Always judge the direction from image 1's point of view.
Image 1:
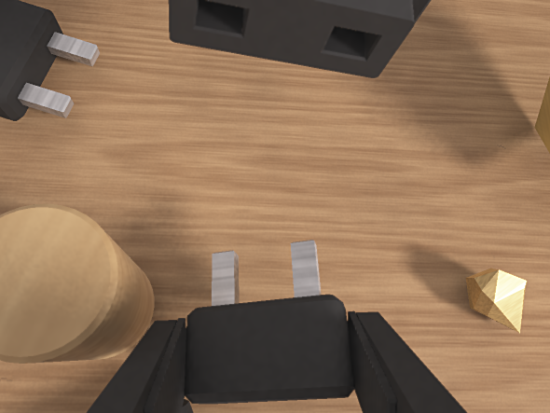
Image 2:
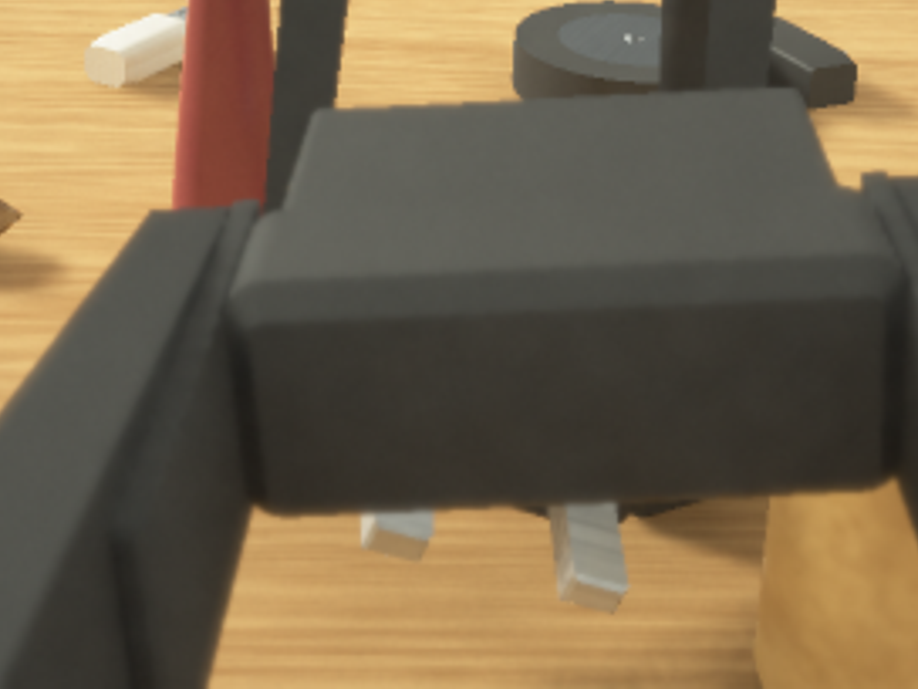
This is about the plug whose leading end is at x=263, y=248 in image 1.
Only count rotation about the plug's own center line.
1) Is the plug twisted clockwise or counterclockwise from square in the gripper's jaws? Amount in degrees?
Counterclockwise, 14 degrees
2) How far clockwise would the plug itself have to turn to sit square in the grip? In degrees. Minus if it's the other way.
14
